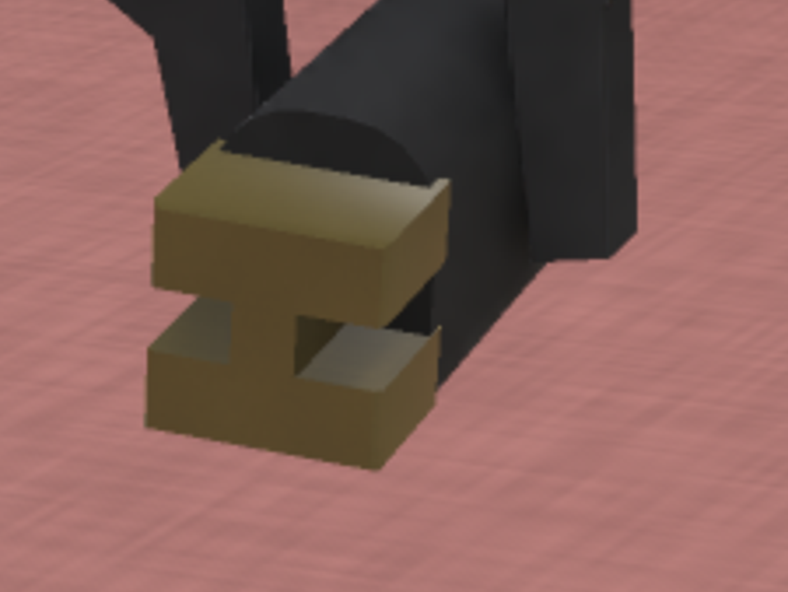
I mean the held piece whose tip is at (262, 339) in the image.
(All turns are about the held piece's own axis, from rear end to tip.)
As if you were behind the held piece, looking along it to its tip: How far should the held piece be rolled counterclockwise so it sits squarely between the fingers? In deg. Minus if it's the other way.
-12
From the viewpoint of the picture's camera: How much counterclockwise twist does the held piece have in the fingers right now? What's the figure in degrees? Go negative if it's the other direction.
-12
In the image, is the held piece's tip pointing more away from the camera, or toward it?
Toward
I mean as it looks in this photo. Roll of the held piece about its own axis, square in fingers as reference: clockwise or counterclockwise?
Clockwise
